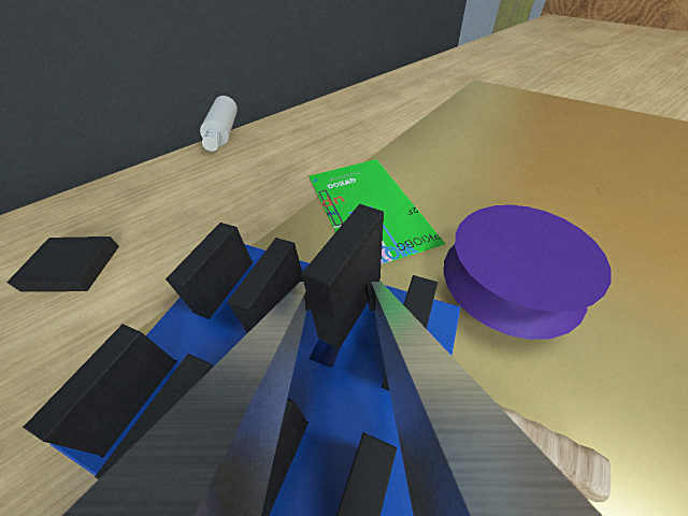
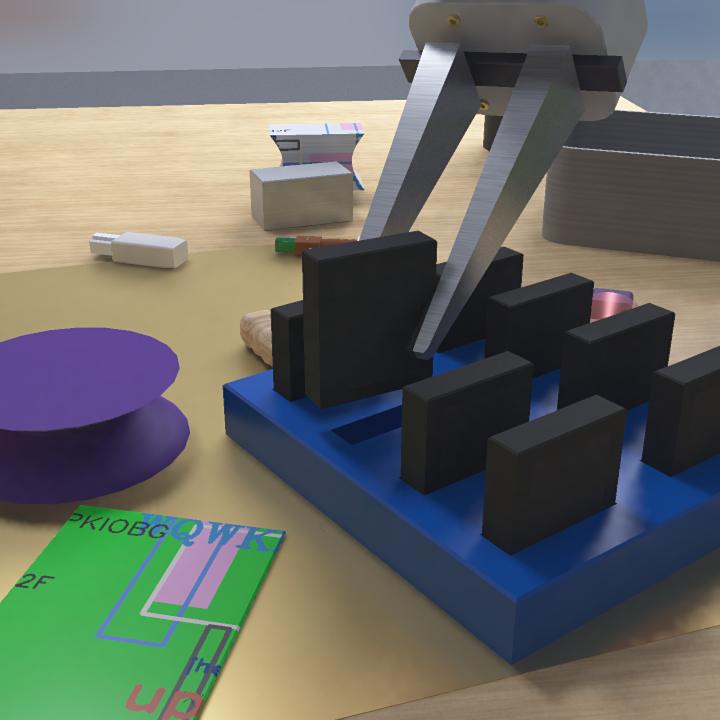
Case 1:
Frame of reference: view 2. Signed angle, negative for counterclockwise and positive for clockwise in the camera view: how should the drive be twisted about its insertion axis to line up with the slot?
-8.3°

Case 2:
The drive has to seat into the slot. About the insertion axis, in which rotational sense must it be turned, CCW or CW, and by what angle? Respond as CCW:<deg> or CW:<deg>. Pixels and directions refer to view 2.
CCW:8.3

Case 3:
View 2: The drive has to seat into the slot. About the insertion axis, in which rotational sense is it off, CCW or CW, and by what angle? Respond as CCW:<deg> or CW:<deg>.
CW:8.3

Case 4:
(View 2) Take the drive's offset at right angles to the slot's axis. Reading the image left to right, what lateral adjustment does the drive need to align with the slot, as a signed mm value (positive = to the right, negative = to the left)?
+8.0 mm

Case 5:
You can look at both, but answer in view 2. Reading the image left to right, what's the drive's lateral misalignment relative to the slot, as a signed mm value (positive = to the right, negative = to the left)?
-8.0 mm

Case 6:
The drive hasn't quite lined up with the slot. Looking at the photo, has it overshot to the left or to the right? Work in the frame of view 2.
It has overshot to the left.

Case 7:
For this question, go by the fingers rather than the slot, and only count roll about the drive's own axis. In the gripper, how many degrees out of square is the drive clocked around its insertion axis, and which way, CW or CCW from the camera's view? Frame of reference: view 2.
30.6° CW

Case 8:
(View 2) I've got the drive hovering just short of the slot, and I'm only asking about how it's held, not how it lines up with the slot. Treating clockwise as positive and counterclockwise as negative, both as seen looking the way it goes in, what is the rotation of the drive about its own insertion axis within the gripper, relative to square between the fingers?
30.6°

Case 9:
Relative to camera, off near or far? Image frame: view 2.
Far

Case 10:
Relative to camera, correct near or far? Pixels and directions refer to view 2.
Near
